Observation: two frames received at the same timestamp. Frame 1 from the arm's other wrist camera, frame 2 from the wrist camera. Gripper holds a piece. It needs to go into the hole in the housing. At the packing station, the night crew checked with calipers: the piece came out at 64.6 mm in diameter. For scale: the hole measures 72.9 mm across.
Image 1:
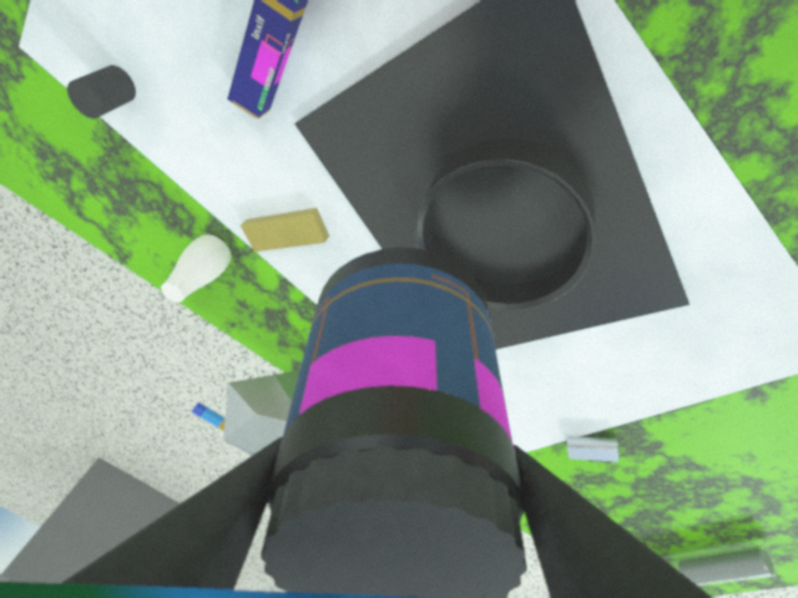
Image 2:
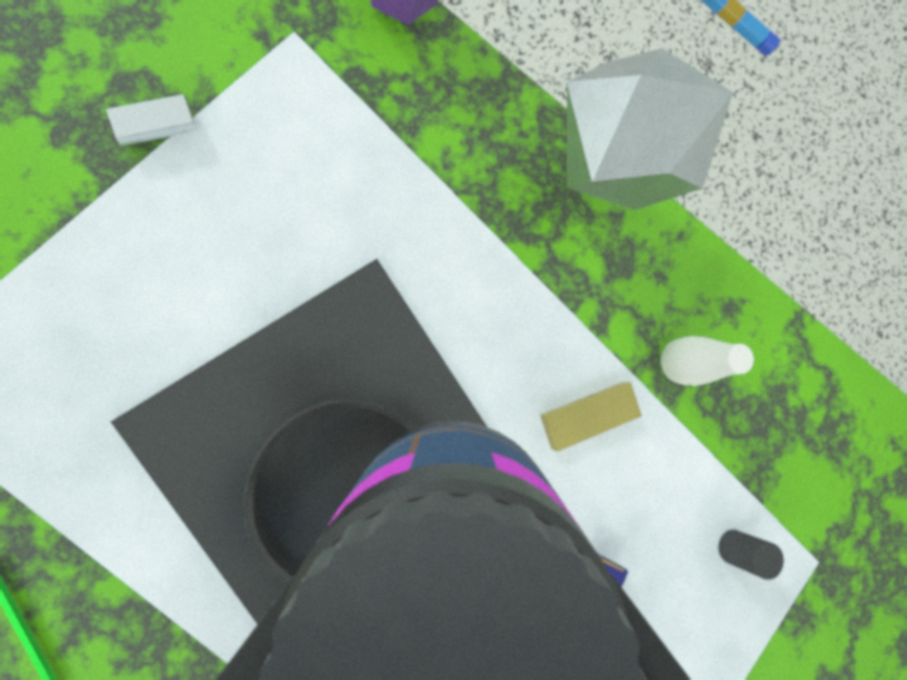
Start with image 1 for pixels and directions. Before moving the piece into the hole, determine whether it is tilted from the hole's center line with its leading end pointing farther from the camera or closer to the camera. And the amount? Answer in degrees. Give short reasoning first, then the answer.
If it were straight, the piece would be seen about 45° from end-on
It's seen about 40° from end-on
Its rear end leans 45 - 40 = 5° closer to the camera, so its leading end points farther from the camera
Final answer: Farther, 5°
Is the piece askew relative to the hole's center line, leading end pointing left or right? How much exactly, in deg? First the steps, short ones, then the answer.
Leading end at [402, 317]
50 mm back along its center line: [398, 422]
If it were straight, that would be at [358, 423]
The difference has a component of 38.8 px right
At about 3.29 px/mm, that's 38.8 / 3.29 = 11.8 mm
Its rear end leans asin(11.8 / 50) = 14° that way, so its leading end points left
Final answer: Left, 14°
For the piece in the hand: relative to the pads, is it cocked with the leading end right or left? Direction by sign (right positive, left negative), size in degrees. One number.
0
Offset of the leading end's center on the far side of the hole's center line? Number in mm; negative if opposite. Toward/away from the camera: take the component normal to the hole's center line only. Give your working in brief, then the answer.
Image 1: leading end at [402, 317], hole at [500, 243]
Image 2: leading end at [453, 520], hole at [347, 498]
Let g be the gap along the axis, d the offset away from image 1's camera, and s the offset to the right in image 1
s ≈ -28.9 mm
In image 1 it looks 34.5 mm out along the axis: 0.55 g + 0.83 d + 0.1 s = 34.5
In image 2 it looks 18.5 mm out along the axis: 0.21 g - 0.87 d - 0.45 s = 18.5
Solving: g = 56.8 mm, d = 7.4 mm
Final answer: 7.4
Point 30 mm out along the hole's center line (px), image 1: [490, 284]
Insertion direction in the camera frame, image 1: [0.28, -0.63, 0.73]
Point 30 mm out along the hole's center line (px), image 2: [353, 515]
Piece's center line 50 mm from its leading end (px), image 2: [453, 588]
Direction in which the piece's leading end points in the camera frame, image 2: [0.00, 0.01, 1.00]
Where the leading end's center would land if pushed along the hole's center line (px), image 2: [419, 487]
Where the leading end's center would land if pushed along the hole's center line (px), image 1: [435, 237]
